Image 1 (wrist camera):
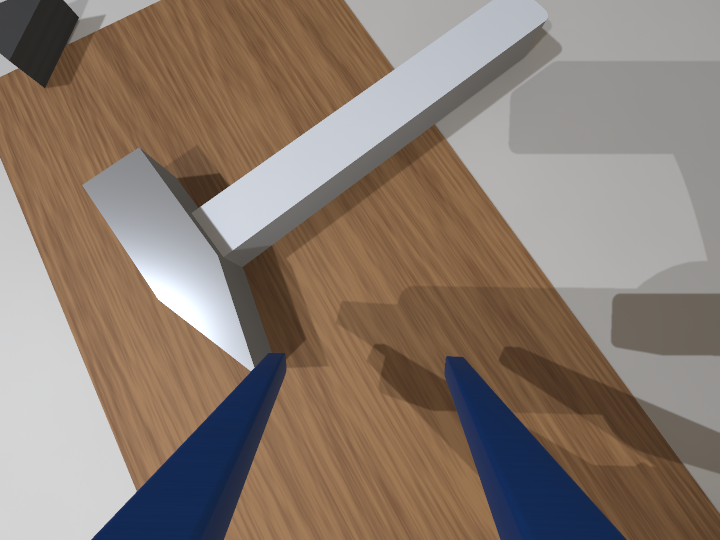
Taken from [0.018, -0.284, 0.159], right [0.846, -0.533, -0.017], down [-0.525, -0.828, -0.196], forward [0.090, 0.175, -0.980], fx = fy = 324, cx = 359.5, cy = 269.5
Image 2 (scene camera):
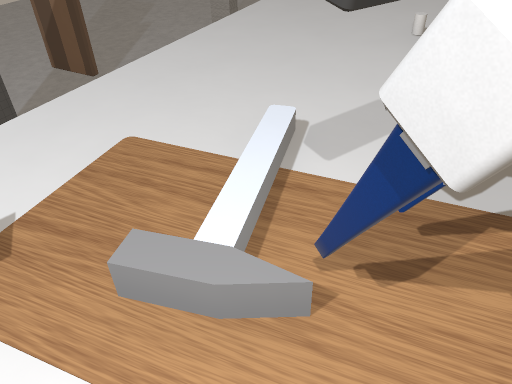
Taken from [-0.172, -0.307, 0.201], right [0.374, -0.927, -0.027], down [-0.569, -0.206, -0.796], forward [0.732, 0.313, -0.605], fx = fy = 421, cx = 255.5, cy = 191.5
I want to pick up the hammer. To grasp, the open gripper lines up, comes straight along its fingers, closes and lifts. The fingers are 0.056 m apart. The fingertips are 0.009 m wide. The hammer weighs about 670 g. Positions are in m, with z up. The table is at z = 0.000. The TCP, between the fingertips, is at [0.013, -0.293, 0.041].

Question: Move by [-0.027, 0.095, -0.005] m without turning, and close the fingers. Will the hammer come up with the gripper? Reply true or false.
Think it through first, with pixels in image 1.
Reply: Open fingertips: [119, 195] and [253, 196]
Their height above the table: 0.036 m
Way in: clear.
Between the pads: nothing. They close 0.005 m short of it.
Answer: false

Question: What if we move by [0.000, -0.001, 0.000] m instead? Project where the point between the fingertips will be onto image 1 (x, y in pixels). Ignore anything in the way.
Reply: [366, 365]

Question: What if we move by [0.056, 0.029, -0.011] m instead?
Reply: [440, 225]

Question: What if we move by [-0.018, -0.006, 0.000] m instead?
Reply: [331, 408]
